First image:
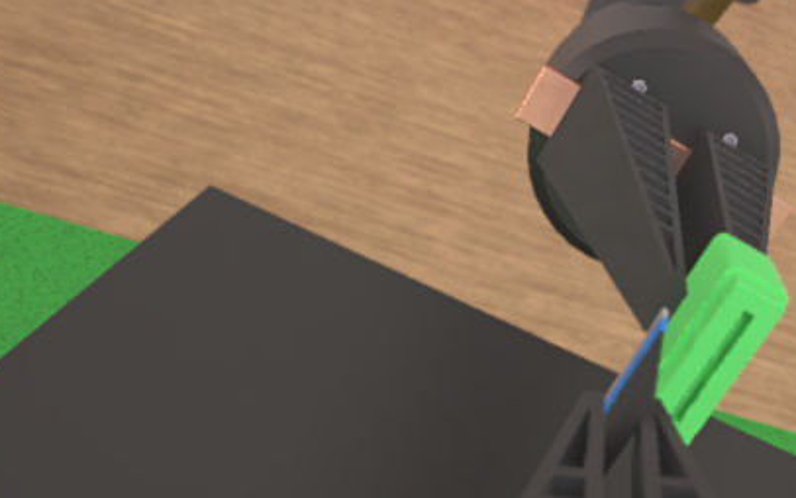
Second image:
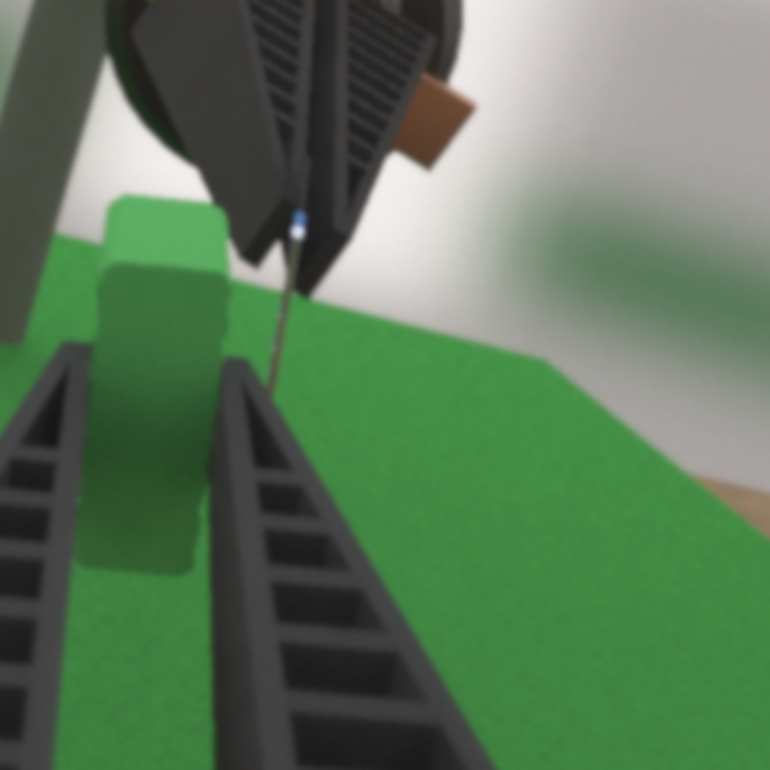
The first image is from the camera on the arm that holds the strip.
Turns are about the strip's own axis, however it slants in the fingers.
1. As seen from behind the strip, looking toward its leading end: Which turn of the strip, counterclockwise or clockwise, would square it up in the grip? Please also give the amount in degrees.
24.2° counterclockwise
